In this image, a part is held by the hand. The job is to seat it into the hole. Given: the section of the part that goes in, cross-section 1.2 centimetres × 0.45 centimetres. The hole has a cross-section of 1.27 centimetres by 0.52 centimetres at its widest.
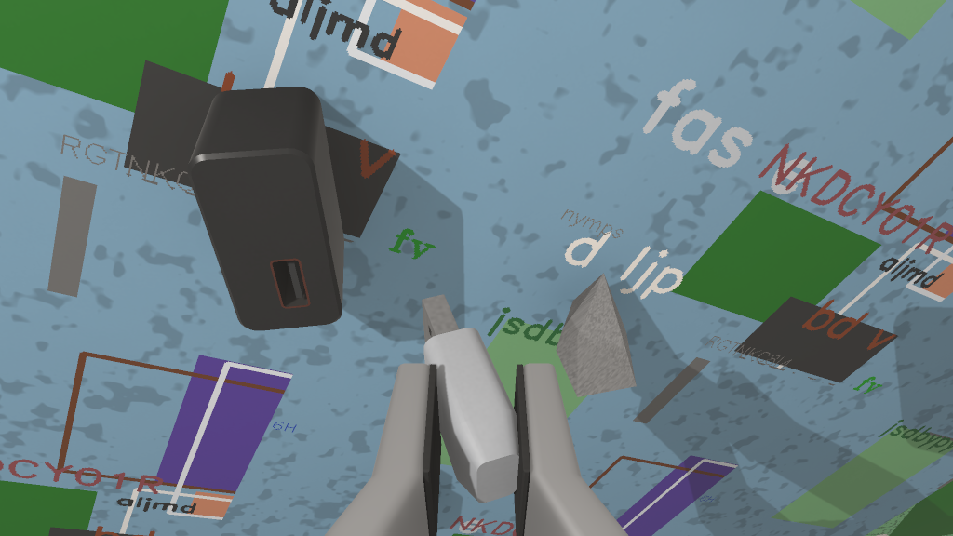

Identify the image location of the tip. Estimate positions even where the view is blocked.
(434, 317)

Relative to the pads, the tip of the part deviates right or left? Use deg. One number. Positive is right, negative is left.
-18

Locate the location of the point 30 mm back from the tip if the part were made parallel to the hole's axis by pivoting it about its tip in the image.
(450, 449)

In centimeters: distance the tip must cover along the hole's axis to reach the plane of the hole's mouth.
1.4 cm

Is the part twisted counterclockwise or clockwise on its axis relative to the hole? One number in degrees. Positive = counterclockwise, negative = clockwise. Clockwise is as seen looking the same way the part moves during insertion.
0

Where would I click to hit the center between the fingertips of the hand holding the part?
(476, 406)

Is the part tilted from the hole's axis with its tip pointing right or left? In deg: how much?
left, 10°

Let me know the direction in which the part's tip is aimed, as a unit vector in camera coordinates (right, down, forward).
[-0.32, -0.62, 0.71]

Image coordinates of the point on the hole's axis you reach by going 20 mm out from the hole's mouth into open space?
(282, 356)

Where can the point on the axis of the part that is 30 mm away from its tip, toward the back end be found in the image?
(483, 442)

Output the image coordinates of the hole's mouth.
(290, 284)

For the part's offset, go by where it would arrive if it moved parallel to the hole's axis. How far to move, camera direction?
4 mm away from the camera.

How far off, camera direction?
4 mm too close to the camera.

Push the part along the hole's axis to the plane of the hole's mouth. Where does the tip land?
(428, 270)

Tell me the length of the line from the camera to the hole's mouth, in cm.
13.9 cm

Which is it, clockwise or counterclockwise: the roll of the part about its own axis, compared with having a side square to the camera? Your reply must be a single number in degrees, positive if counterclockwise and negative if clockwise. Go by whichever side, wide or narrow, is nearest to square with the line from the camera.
-13
